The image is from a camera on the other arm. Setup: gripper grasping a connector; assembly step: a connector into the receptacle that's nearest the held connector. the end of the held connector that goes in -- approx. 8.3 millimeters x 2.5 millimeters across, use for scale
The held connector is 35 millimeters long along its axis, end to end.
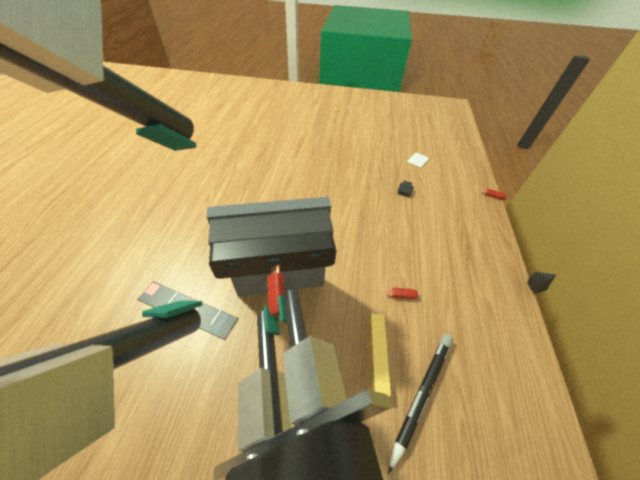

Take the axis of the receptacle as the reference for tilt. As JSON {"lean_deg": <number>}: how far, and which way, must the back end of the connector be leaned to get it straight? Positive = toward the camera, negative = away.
{"lean_deg": 9}
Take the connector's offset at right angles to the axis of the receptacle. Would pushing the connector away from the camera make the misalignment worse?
Yes
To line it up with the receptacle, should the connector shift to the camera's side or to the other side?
the camera's side
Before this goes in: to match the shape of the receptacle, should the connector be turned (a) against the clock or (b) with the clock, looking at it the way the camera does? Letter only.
b
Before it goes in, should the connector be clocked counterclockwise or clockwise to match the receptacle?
clockwise
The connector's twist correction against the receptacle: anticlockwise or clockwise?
The twist correction is clockwise.
